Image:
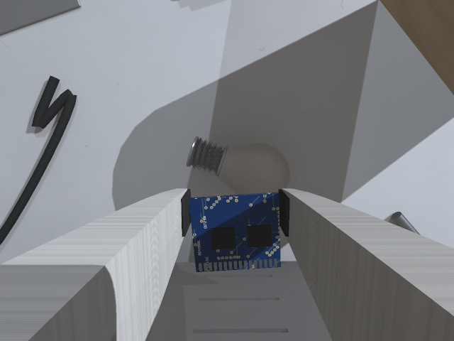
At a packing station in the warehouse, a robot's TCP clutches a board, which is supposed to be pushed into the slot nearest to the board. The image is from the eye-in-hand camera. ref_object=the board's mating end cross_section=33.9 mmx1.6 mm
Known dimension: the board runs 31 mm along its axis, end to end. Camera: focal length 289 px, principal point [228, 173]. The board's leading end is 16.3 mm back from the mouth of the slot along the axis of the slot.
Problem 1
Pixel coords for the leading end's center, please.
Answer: [238, 268]
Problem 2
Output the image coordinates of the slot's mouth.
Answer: [238, 299]
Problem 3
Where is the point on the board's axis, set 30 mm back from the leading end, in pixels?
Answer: [233, 197]
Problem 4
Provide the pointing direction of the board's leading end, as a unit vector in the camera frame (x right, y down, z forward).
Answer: [0.07, 0.97, 0.23]
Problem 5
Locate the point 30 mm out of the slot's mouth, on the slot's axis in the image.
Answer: [238, 232]
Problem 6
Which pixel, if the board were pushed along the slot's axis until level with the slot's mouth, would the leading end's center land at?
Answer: [238, 305]
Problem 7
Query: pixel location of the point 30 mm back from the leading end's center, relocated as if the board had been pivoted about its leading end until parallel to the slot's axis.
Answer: [237, 196]
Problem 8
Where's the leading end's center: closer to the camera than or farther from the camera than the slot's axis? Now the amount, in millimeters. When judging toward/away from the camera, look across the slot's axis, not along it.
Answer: Closer, 5 mm
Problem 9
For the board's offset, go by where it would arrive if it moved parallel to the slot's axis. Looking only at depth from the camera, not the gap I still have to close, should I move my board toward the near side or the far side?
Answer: Toward the far side.
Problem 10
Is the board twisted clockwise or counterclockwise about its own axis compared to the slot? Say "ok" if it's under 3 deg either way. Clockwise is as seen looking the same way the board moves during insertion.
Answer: ok
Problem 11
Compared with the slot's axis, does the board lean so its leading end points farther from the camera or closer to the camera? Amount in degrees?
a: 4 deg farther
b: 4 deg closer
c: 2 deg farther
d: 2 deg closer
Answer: a
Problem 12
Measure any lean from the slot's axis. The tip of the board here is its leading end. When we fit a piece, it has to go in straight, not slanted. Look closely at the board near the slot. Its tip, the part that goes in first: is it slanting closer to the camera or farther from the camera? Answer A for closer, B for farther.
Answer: B
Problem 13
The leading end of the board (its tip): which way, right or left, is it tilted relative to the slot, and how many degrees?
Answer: Right, 3°
